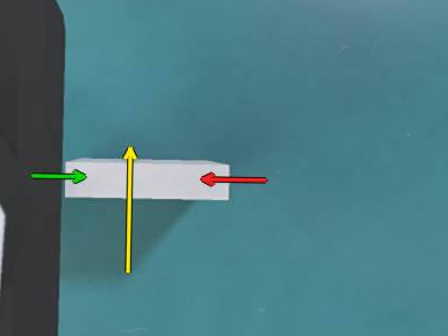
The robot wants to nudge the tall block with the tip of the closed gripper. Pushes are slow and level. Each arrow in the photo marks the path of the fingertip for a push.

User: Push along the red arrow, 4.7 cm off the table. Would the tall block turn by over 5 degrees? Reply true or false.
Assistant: false
